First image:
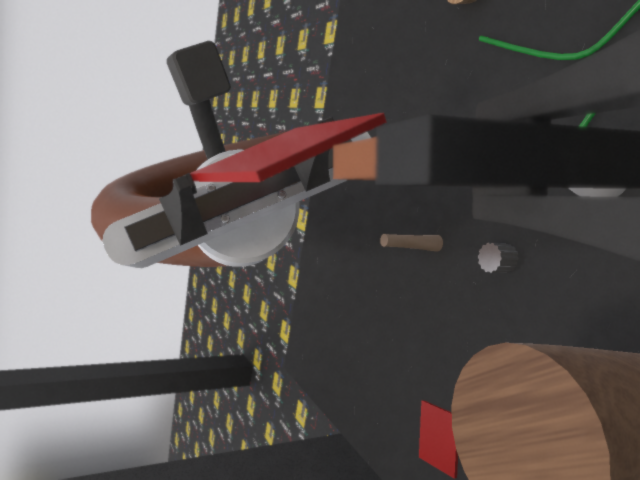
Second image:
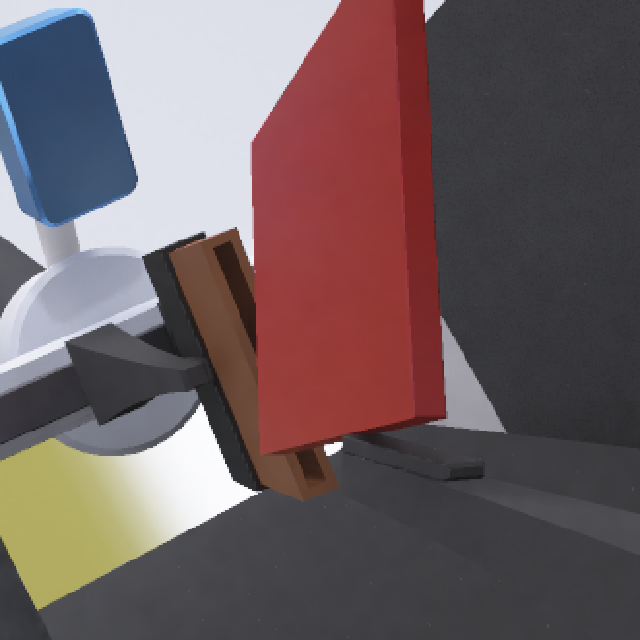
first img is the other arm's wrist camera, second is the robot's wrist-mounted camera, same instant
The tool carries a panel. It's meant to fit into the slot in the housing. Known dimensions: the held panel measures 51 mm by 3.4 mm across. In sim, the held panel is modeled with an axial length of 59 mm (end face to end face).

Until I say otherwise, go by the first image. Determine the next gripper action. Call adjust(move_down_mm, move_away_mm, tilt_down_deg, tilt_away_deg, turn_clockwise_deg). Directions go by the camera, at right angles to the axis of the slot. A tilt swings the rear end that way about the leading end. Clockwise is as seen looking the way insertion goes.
adjust(9.7, 15.0, 2, 11, -24)
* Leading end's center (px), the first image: [326, 144]
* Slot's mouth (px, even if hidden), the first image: [431, 165]
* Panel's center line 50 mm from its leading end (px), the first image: [256, 152]
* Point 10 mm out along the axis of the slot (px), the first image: [411, 167]
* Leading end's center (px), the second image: [265, 296]
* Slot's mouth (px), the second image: [270, 366]
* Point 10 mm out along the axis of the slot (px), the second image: [289, 367]
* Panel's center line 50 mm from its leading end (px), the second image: [384, 193]
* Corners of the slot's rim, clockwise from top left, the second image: [213, 248], [230, 240], [326, 481], [309, 488]
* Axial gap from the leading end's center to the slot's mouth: 32.9 mm
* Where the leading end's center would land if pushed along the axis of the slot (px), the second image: [206, 303]
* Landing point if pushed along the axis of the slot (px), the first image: [376, 134]

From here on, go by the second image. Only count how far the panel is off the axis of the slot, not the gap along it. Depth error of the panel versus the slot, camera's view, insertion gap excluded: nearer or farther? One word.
nearer
